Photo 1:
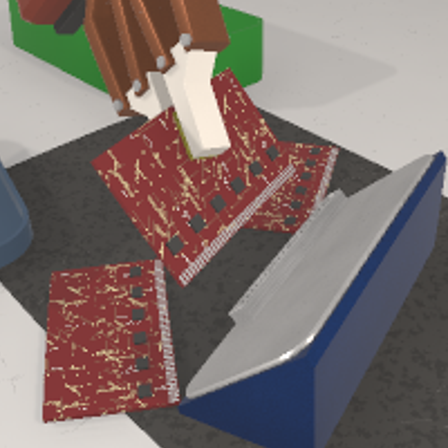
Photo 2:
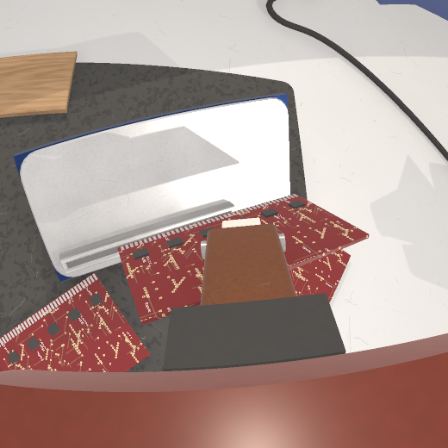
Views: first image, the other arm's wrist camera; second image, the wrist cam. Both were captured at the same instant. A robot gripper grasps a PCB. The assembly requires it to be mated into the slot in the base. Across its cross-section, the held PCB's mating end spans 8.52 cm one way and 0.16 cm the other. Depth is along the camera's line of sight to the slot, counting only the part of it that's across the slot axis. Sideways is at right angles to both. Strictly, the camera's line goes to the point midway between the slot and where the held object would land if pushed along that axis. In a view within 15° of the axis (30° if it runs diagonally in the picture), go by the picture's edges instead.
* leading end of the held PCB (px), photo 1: (245, 222)
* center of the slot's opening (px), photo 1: (289, 244)
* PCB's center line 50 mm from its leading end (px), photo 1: (168, 110)
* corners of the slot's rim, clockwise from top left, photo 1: (328, 196), (333, 193), (241, 304), (235, 306)
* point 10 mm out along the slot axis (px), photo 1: (274, 225)
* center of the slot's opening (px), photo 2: (151, 239)
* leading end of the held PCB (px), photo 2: (212, 219)
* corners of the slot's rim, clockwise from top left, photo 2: (67, 263), (230, 211), (231, 217), (69, 269)
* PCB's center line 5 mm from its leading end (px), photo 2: (216, 223)
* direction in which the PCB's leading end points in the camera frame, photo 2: [-0.47, -0.38, 0.80]
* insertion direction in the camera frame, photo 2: [-0.47, -0.44, 0.76]
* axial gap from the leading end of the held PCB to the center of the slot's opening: 21.9 mm
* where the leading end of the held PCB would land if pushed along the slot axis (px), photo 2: (195, 200)
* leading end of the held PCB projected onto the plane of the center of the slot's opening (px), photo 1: (281, 267)
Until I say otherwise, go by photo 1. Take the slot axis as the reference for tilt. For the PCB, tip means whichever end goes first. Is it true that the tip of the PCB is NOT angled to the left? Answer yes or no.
no
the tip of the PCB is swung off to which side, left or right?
left
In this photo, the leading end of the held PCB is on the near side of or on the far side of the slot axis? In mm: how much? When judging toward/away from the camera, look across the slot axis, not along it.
near side, 27.7 mm
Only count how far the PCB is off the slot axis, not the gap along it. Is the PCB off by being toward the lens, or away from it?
Toward the lens, 27.7 mm.
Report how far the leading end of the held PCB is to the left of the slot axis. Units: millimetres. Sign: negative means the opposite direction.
8.0
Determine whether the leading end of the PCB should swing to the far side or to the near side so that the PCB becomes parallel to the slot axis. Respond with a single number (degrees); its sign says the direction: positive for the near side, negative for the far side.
2.8
